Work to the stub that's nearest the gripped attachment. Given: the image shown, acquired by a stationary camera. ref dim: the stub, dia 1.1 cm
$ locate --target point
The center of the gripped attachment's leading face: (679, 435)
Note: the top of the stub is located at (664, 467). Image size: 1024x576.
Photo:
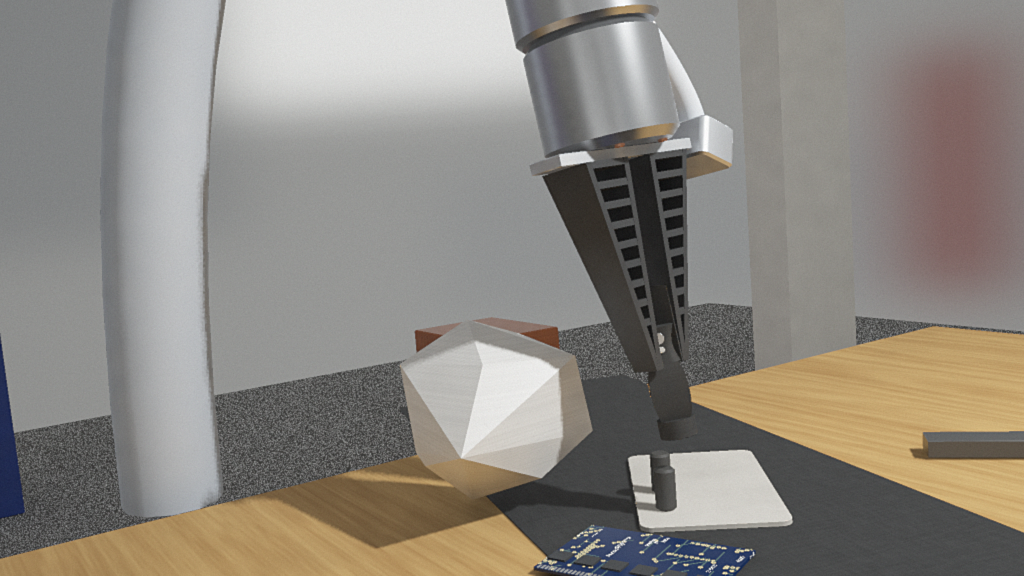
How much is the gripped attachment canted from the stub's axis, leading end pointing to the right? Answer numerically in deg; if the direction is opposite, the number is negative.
9

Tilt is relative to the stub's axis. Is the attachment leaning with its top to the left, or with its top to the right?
Top to the left

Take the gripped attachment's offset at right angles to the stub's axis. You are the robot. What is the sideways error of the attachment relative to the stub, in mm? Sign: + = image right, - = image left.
+8.7 mm

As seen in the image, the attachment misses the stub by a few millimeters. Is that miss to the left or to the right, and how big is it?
To the right, 8.7 mm

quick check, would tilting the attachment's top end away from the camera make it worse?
yes

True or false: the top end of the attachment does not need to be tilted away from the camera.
True

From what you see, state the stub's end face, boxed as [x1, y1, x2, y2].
[655, 465, 672, 470]

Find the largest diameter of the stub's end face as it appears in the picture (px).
17 px

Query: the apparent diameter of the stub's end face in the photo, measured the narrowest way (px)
5 px

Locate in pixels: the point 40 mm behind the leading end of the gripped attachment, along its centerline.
(662, 359)

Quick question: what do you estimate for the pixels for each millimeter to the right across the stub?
2.0

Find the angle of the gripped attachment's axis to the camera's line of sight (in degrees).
78 degrees

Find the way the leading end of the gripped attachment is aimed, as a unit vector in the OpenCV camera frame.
[0.22, 0.97, 0.03]

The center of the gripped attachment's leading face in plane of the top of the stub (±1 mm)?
no

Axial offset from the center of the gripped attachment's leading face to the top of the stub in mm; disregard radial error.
16.5 mm

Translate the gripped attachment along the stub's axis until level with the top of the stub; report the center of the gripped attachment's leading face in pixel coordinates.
(681, 466)
